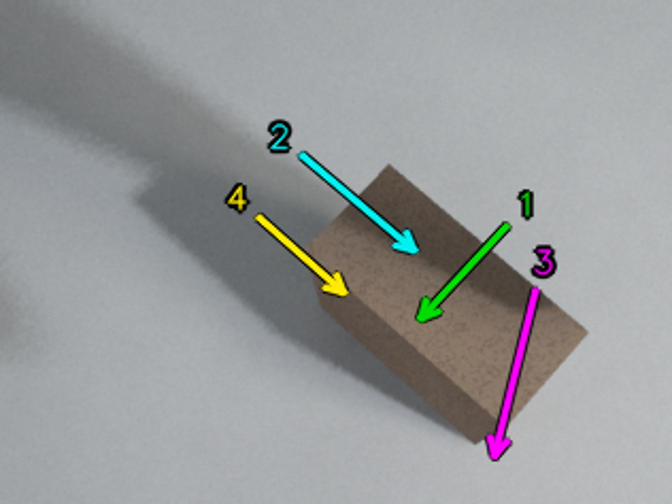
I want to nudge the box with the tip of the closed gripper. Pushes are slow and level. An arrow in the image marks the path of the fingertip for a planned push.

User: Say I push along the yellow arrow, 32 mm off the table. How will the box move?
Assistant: It slides, and turns counterclockwise by about 5° (seen from above).
